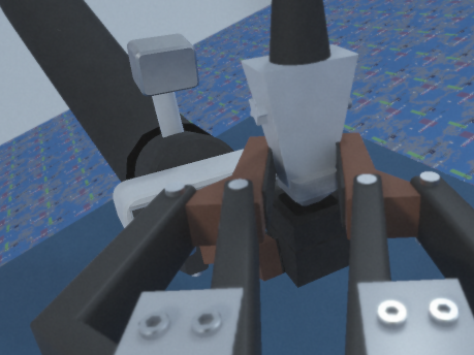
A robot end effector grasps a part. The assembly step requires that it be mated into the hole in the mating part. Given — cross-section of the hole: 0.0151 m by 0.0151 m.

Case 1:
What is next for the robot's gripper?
It's lined up and straight, so push it straight in.
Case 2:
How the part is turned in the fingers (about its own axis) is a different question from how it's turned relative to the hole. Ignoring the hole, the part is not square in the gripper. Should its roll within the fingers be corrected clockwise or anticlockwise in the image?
Clockwise
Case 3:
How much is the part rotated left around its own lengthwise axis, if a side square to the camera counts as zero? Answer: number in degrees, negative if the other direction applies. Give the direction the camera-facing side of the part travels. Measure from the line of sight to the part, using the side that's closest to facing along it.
-28
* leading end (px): [307, 198]
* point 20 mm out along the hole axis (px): [304, 141]
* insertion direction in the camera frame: [0.03, 0.89, 0.45]
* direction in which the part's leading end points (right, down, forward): [0.03, 0.89, 0.45]
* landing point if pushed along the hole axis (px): [307, 199]
